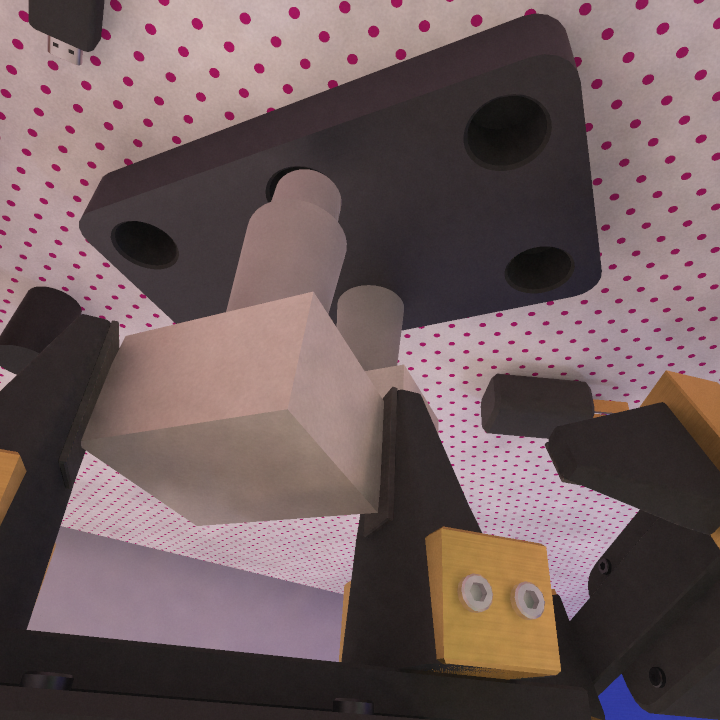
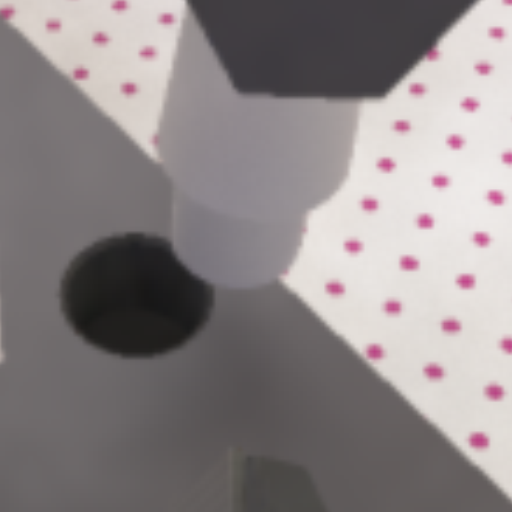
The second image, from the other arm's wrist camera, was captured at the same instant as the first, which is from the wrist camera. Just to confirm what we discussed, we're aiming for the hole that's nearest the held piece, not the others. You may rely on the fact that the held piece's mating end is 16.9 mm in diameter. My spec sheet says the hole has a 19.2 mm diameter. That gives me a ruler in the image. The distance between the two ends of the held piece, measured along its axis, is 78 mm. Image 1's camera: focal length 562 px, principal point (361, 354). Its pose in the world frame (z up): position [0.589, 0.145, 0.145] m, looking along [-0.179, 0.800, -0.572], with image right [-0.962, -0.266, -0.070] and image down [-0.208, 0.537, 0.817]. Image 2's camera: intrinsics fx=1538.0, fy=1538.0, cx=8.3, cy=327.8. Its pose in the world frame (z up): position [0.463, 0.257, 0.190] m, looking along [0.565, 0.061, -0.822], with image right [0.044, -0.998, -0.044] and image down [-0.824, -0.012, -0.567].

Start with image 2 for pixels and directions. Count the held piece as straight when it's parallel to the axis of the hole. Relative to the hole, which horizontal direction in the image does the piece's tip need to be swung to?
Right
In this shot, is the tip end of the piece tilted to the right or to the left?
It's tilted to the left.
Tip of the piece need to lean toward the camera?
No
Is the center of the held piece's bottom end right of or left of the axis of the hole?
right
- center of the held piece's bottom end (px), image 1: (308, 197)
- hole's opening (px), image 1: (302, 197)
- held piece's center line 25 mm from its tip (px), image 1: (290, 264)
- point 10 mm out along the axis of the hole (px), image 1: (298, 221)
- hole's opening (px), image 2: (136, 294)
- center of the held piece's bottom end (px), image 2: (234, 239)
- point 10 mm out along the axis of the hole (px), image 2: (138, 249)
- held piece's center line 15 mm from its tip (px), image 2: (250, 159)
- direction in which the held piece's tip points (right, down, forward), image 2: [-0.02, 0.61, 0.80]
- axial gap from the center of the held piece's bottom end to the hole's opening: 1.36 cm
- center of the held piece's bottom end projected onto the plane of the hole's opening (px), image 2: (226, 301)
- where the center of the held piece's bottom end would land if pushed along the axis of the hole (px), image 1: (315, 163)
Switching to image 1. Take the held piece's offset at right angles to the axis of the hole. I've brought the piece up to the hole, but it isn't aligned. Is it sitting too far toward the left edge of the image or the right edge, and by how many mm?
The right edge, 1.5 mm
